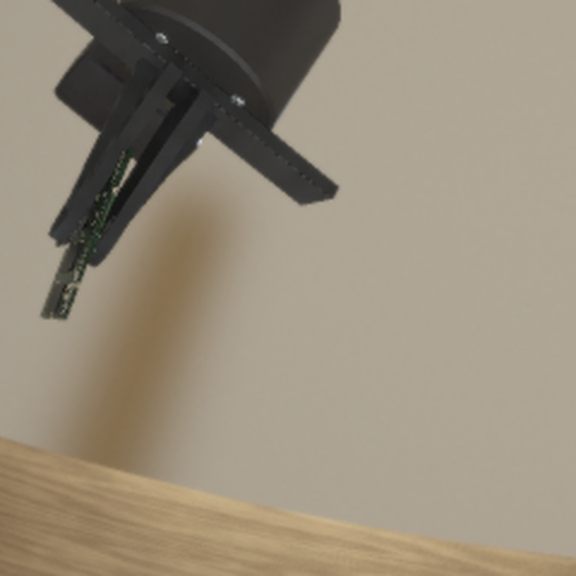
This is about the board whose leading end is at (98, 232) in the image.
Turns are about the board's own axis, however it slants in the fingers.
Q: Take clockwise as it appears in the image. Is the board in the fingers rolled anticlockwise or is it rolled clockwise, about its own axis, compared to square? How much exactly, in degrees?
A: 10° anticlockwise
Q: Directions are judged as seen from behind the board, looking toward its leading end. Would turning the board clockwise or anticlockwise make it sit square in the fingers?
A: Anticlockwise
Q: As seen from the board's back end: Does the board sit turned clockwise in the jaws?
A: Yes
